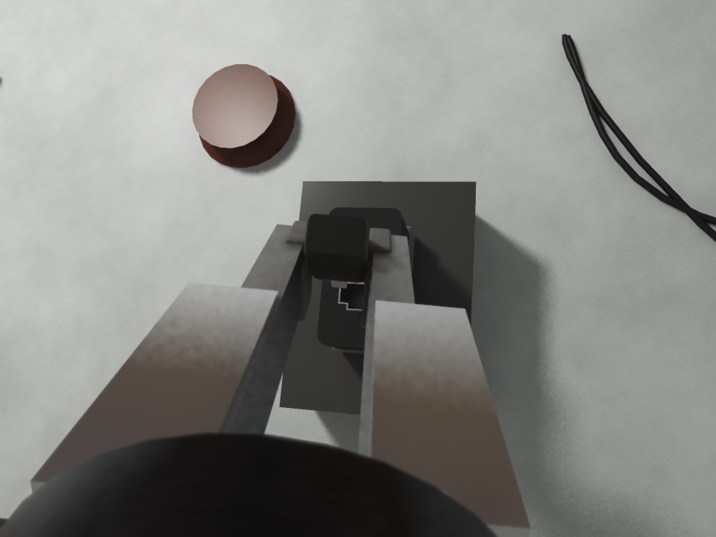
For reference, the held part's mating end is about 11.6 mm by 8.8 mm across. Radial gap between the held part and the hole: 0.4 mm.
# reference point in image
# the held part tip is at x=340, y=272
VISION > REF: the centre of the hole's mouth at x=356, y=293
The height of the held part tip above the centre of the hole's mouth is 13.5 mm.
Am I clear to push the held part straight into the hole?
No. Tilt the held part's tail end 12° left, pivoting on its leading end. Shift the held part 3 mm right and 5 mm toward the bottom of the picture. Then guide it straight in.

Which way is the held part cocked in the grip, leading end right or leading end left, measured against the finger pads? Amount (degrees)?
0°

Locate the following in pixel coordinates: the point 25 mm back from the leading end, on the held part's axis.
x=339, y=257

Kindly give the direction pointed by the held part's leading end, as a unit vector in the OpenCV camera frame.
[-0.02, 0.18, 0.98]

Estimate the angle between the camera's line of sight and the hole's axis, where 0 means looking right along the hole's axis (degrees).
15

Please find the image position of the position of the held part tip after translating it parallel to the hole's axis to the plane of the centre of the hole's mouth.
x=349, y=279

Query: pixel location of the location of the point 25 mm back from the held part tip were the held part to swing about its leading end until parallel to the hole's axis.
x=321, y=255

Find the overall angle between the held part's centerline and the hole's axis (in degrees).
12
